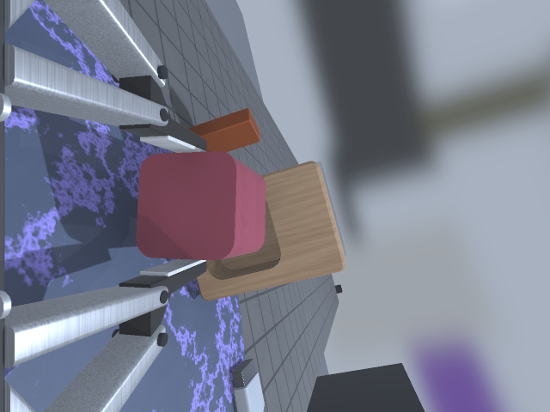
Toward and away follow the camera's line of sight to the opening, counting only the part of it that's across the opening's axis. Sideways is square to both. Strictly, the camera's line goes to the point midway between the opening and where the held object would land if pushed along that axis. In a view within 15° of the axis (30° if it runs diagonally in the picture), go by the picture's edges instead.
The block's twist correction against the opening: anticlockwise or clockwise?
The twist correction is anticlockwise.
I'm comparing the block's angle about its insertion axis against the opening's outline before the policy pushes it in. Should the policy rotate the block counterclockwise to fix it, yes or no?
Yes.
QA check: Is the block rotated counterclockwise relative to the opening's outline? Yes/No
No
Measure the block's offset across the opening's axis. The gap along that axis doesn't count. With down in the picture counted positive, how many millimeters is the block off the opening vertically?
-16.9 mm
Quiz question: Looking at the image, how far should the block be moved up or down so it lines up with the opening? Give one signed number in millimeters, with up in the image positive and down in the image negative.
-16.9 mm
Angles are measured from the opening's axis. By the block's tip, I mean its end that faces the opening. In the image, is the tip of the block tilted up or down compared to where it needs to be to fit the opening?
down
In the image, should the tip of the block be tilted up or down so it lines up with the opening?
up
